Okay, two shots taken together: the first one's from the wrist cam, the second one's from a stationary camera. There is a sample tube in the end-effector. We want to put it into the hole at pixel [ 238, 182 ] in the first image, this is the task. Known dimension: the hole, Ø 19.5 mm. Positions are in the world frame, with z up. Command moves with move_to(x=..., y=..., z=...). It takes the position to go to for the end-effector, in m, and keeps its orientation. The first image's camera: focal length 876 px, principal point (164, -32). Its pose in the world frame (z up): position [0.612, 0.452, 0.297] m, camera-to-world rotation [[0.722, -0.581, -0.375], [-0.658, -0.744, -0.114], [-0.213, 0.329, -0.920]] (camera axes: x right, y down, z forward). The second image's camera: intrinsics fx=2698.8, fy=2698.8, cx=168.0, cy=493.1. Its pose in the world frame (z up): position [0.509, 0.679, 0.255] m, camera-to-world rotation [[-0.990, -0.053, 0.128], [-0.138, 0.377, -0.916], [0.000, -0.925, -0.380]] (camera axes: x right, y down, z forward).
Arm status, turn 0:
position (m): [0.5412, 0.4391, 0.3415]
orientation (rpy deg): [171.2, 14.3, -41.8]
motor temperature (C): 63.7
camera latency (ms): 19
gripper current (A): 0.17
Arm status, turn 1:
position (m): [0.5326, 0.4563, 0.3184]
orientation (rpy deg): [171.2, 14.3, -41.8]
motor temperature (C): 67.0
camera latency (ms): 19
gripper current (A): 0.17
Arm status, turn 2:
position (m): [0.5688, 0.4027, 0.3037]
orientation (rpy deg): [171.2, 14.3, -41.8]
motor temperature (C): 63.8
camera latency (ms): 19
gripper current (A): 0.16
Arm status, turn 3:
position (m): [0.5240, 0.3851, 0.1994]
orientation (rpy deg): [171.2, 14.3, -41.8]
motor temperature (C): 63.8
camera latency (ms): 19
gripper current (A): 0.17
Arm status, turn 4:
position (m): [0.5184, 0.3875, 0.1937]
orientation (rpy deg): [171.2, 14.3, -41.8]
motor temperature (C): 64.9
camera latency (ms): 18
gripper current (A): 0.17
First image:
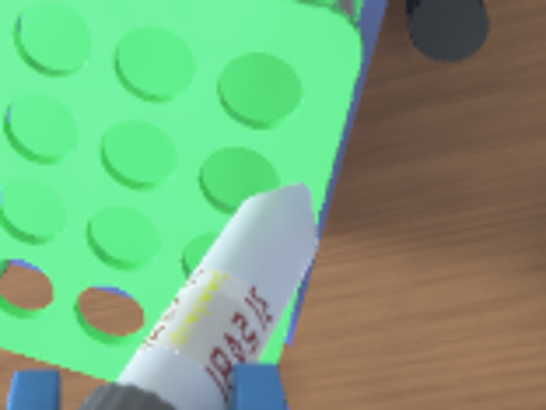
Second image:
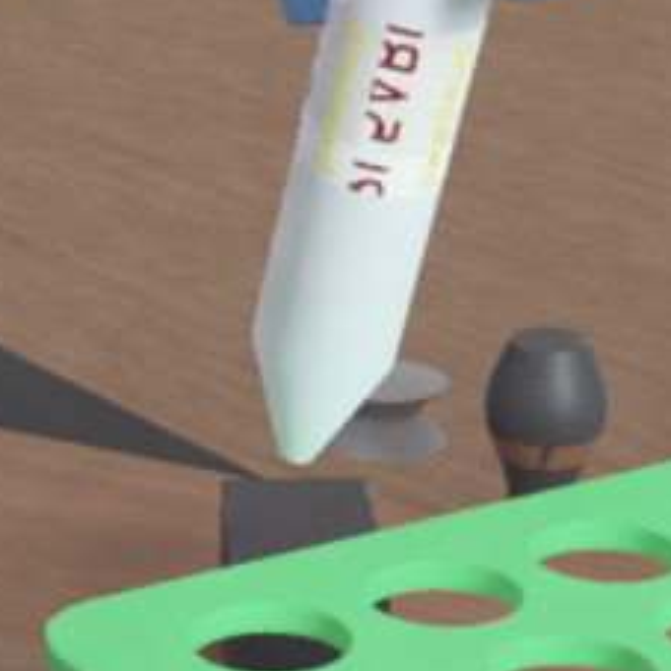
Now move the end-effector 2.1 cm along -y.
move_to(x=0.5184, y=0.3665, z=0.1937)
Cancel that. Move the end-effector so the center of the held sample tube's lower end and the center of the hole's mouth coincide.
move_to(x=0.4999, y=0.3900, z=0.1775)
